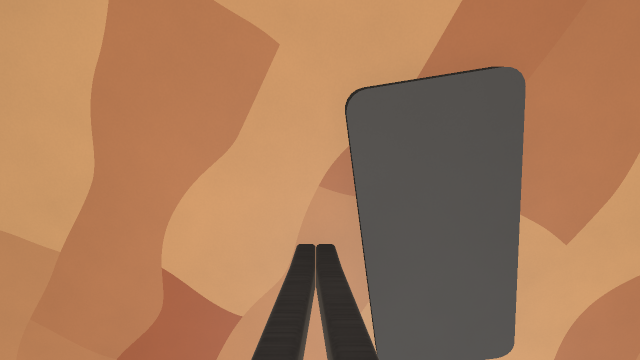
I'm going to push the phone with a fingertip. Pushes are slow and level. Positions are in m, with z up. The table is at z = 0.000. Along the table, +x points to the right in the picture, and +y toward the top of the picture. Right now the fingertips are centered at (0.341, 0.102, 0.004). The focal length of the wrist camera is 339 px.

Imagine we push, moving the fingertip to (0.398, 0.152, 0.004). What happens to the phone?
It slides, and turns clockwise by about 35° (seen from above).

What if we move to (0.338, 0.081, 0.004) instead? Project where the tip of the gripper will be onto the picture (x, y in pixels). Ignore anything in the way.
(310, 293)

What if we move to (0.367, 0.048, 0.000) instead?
(365, 341)

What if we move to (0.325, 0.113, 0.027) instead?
(276, 263)
